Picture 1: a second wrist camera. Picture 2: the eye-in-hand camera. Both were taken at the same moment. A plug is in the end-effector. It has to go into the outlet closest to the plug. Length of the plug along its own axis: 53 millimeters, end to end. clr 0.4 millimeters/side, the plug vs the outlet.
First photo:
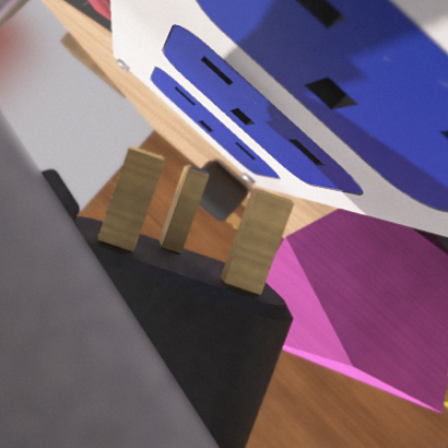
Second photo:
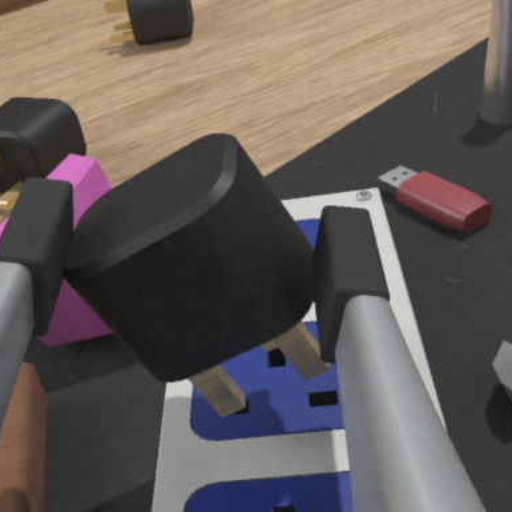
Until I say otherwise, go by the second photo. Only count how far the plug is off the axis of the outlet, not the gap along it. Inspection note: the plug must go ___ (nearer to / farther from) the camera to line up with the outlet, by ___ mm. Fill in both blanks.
Farther from, 10.4 mm
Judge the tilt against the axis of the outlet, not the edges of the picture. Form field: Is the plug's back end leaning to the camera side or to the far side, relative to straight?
The back end leans 3° to the far side.
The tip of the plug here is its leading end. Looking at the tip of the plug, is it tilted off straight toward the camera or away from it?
Toward
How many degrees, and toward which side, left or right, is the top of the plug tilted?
23 degrees, left
